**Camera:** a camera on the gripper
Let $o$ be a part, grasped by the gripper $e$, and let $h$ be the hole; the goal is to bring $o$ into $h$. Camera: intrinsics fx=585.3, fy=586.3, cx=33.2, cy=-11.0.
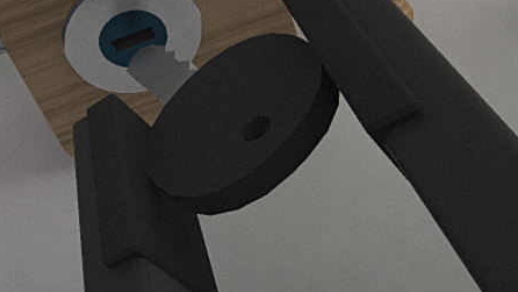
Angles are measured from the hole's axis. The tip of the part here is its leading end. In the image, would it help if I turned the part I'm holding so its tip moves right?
Yes
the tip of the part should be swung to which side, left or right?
right
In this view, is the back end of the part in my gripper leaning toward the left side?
No
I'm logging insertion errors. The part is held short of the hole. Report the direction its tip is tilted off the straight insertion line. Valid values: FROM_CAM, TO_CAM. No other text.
FROM_CAM
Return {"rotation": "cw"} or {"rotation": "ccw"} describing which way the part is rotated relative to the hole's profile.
{"rotation": "ccw"}
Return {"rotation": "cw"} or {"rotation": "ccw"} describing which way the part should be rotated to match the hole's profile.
{"rotation": "cw"}
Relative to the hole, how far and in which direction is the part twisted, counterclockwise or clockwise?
It's twisted 18.3° counterclockwise.
